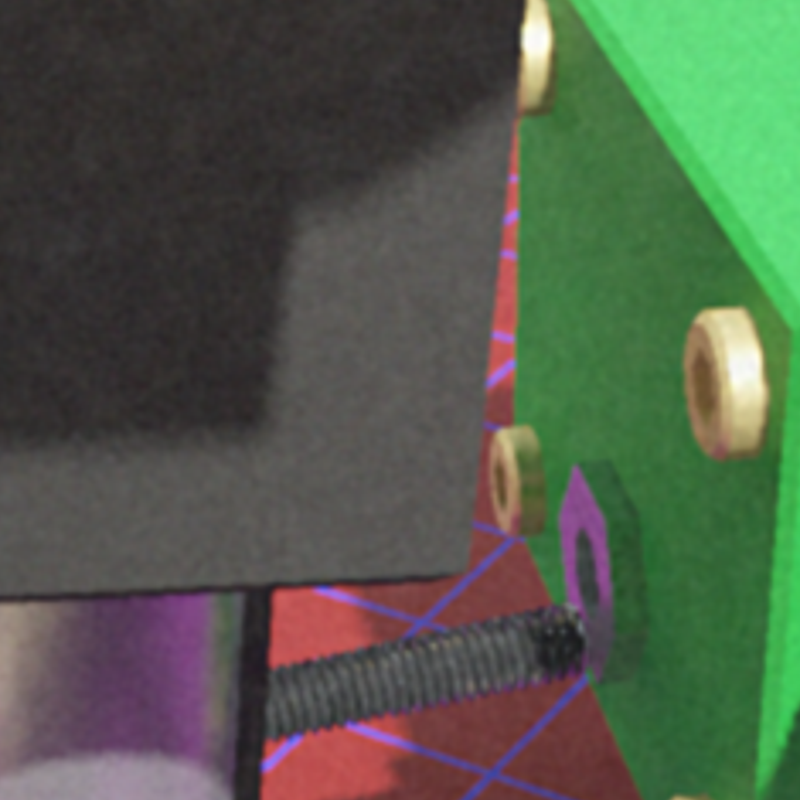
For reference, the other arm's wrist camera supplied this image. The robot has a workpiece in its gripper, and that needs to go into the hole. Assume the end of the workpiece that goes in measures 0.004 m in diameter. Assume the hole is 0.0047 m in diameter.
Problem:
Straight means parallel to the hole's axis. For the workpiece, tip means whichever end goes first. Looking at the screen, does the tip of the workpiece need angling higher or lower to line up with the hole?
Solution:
Lower
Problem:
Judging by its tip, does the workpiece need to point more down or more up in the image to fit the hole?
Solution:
down
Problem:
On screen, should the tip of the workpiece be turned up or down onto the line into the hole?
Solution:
down
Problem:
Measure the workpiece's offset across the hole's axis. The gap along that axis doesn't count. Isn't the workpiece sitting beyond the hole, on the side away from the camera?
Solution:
Yes
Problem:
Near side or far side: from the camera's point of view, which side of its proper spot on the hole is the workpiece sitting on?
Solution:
Far side
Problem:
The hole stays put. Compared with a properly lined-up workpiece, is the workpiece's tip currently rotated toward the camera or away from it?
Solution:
The tip is rotated 6° away from the camera.
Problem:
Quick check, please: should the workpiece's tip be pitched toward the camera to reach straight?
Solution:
Yes
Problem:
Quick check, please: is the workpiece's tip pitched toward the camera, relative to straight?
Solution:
No
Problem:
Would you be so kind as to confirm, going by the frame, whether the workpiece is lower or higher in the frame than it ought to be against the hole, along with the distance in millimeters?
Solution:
Lower, 3.1 mm
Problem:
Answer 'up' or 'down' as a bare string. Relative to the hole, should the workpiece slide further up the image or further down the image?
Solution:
up
